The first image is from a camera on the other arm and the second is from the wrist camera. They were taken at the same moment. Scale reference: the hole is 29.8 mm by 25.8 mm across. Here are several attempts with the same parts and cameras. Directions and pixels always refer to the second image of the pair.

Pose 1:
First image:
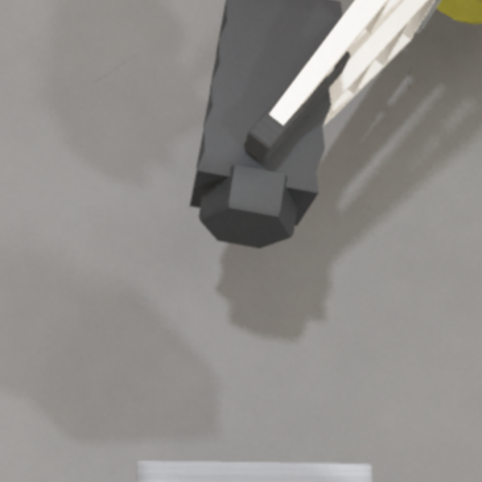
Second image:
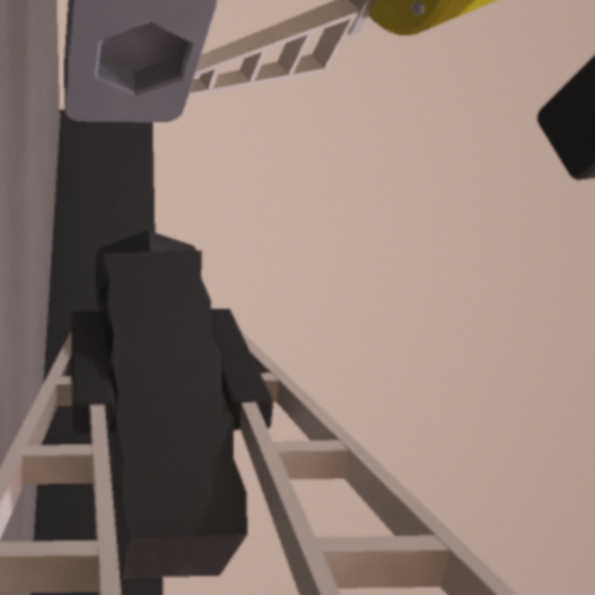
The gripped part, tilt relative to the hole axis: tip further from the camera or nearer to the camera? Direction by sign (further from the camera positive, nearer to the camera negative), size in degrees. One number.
9
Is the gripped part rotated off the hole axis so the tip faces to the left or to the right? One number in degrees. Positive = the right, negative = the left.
-2
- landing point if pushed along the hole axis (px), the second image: (127, 61)

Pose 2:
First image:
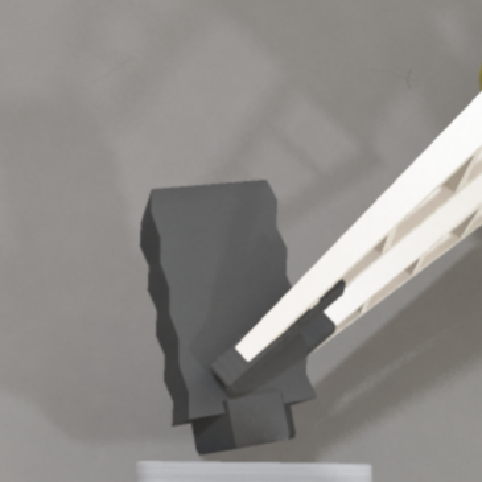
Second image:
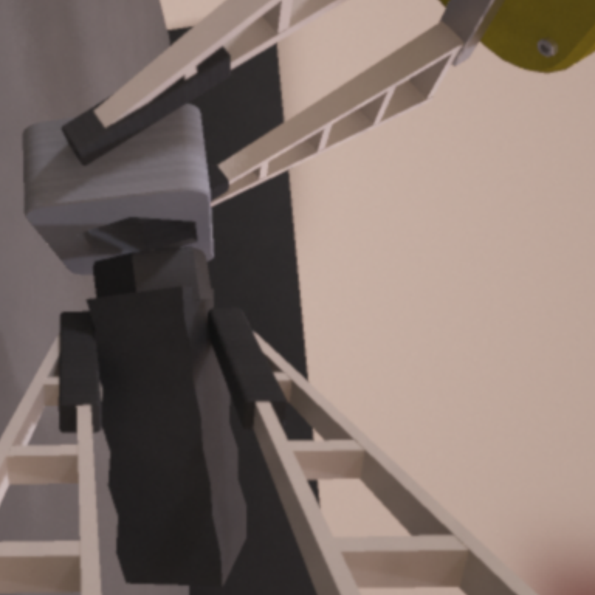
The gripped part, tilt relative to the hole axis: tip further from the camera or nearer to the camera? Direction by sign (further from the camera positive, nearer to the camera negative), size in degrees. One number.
-11
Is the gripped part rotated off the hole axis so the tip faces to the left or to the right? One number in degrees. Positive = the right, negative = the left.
-3
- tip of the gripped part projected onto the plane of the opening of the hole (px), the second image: (147, 238)

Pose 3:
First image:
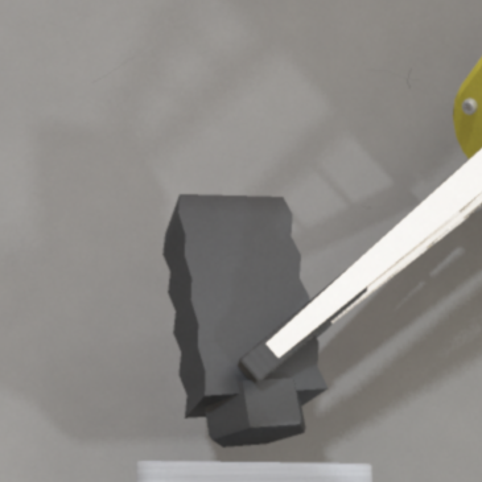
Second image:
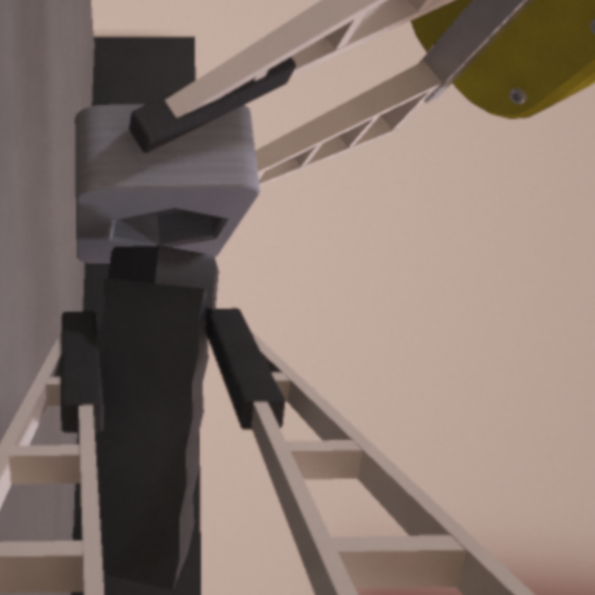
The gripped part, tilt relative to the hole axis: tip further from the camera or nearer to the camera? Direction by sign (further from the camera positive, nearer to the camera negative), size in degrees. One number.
-7
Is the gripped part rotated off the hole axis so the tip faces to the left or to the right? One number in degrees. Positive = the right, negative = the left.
9
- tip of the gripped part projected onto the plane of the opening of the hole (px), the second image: (164, 227)

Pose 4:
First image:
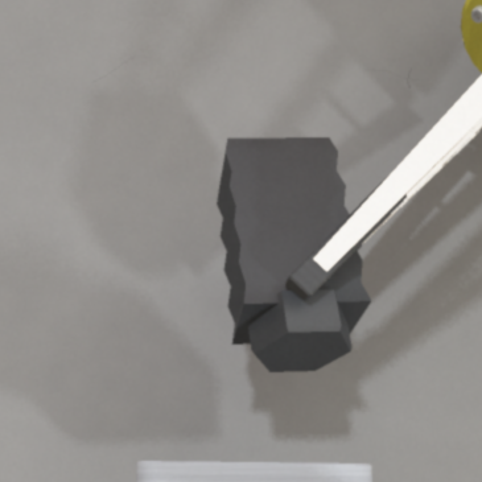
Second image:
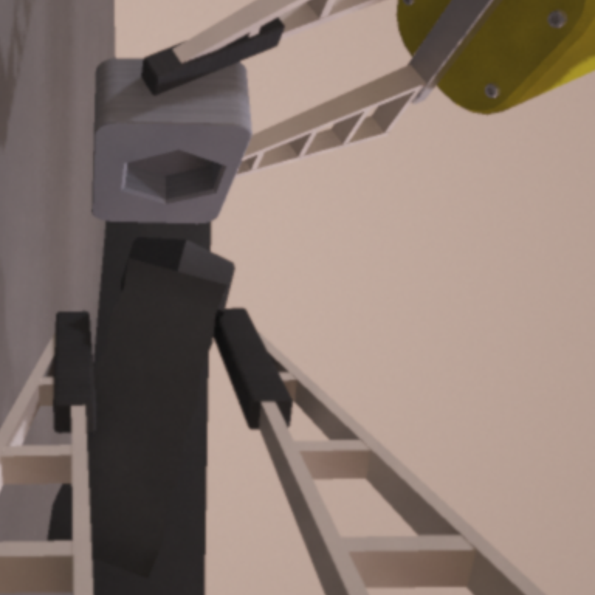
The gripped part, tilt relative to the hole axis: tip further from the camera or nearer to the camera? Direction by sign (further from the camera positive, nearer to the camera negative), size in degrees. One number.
-2
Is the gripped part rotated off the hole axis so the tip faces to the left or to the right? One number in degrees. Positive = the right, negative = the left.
16
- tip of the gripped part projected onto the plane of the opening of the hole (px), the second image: (179, 152)

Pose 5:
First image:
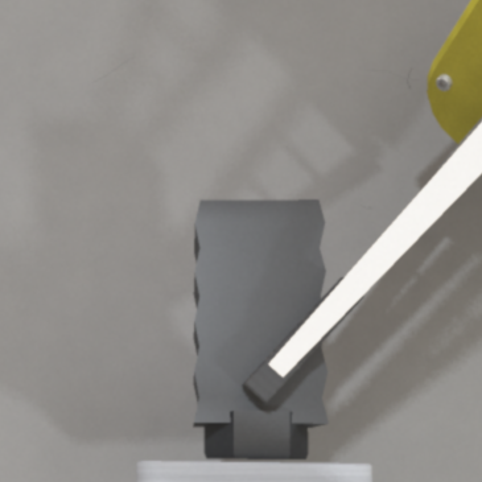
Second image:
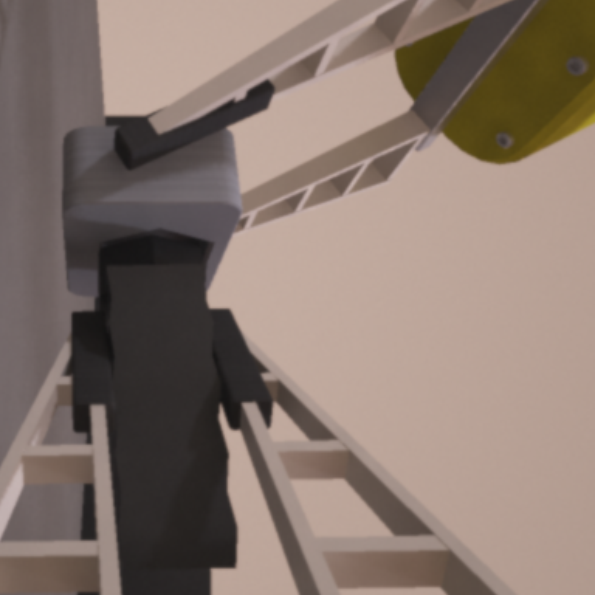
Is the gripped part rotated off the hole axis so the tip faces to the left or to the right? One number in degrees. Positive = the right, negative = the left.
-2
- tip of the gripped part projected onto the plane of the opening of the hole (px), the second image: (146, 253)
